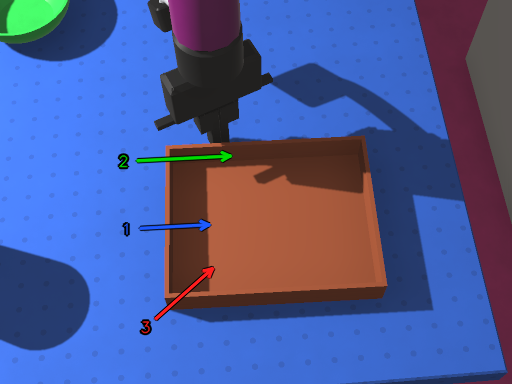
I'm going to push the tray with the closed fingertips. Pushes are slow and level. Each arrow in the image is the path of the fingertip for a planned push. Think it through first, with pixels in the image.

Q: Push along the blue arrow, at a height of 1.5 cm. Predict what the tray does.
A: Center of mass: (270, 222)
Path: (140, 228) to (208, 224)
Looking along the push, its line passes 0.2 cm right of the center of mass.
That leaves almost no lever to turn it.
Answer: It slides along with almost no turn.
